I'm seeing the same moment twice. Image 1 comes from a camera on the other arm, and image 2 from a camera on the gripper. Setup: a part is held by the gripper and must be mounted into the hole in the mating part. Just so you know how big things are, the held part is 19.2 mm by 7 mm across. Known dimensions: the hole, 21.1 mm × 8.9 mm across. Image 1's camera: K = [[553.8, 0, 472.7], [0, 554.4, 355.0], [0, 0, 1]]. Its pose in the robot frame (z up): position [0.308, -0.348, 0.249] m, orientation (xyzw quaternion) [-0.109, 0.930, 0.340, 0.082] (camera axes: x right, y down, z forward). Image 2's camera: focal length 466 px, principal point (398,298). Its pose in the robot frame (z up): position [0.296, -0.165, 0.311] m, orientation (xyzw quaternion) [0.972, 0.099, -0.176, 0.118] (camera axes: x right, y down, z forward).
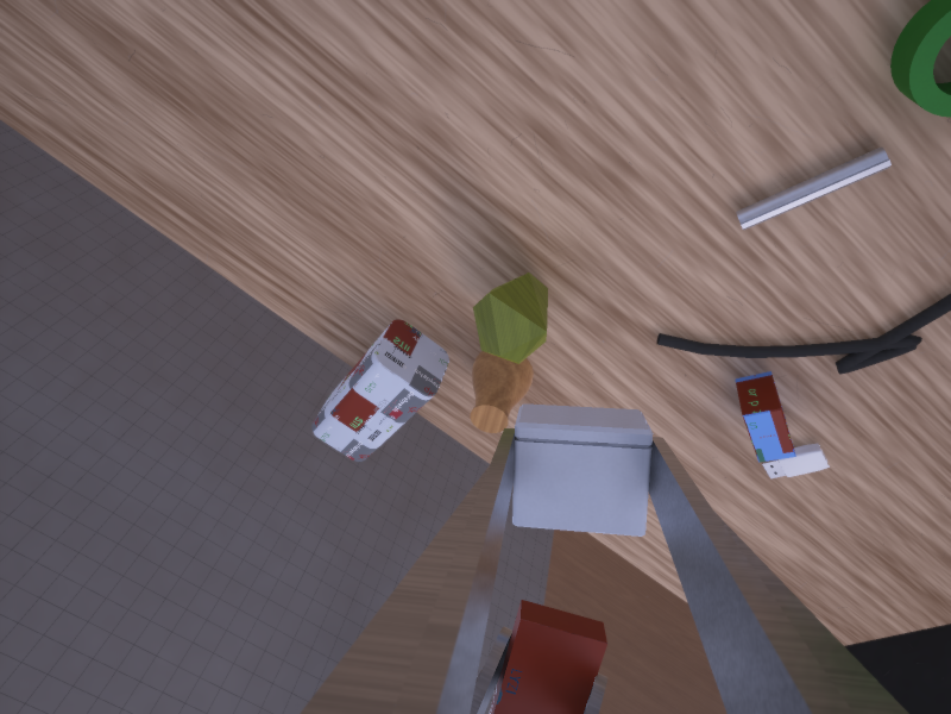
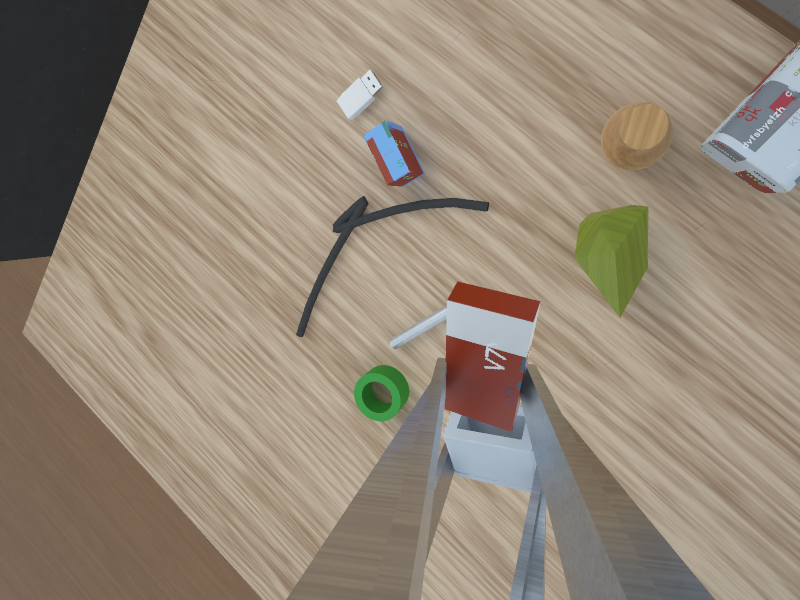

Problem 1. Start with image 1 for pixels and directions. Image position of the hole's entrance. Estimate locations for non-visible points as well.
(576,514)
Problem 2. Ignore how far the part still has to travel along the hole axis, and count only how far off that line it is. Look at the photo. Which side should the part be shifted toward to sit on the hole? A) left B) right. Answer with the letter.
B
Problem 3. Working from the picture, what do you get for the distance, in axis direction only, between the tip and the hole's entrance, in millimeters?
20.1 mm
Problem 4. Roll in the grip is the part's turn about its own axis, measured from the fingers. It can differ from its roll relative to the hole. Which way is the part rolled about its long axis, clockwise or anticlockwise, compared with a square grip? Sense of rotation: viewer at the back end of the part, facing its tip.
clockwise
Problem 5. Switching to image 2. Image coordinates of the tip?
(480,410)
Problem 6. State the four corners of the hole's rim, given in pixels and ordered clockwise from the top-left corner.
(464,406), (526,416), (521,439), (456,428)
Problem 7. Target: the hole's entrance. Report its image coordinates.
(491,422)
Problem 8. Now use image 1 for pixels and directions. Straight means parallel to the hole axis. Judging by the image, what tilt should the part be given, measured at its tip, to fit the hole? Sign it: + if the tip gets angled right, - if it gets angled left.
-13°
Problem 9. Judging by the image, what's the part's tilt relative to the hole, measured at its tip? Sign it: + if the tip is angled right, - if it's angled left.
13°
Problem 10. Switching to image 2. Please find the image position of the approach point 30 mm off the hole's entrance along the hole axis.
(477,357)
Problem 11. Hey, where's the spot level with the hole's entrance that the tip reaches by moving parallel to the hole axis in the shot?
(490,452)
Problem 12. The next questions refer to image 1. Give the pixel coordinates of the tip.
(563,620)
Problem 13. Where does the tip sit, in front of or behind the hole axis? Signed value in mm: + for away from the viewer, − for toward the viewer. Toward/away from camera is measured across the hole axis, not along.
-10.9
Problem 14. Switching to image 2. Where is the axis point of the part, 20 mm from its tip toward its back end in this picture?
(486,365)
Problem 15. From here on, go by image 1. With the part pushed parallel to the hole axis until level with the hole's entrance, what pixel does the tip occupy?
(567,536)
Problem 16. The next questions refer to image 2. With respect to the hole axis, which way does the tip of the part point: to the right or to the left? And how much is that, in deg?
left, 11°
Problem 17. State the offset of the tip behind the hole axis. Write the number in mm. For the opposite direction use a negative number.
-10.9
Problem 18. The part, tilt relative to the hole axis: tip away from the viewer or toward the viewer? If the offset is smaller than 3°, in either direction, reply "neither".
away
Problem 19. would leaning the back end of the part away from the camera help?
yes
